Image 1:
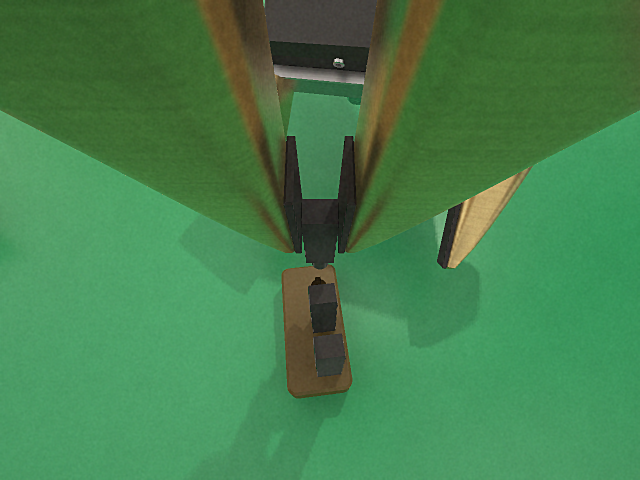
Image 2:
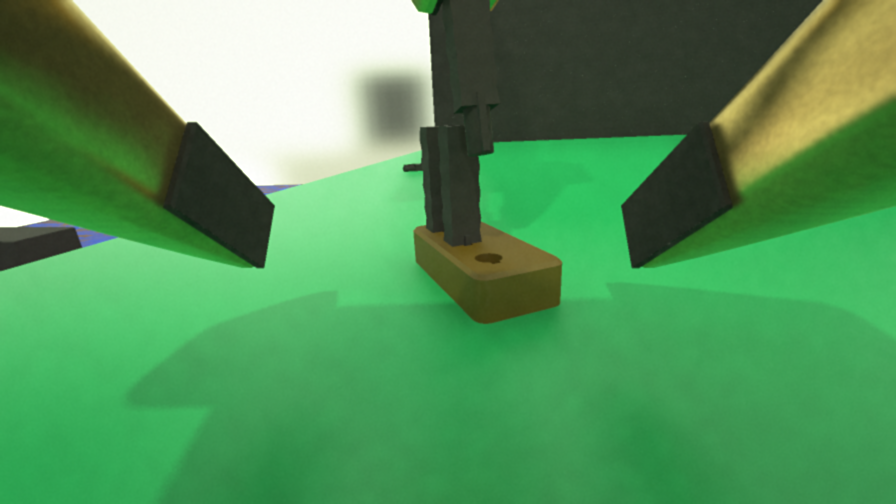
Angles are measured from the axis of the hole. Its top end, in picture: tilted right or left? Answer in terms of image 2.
left
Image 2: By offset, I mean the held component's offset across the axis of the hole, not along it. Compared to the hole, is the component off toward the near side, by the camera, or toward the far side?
Toward the far side, 1 mm.
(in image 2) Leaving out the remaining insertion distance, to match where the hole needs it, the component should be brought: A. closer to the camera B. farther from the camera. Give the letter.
A
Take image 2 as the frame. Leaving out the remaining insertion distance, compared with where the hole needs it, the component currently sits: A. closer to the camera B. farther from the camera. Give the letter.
B
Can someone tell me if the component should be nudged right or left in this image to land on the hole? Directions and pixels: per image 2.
It should be nudged right.
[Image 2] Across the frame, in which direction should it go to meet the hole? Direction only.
right
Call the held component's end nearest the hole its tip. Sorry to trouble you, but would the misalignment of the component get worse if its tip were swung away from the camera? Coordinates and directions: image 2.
No
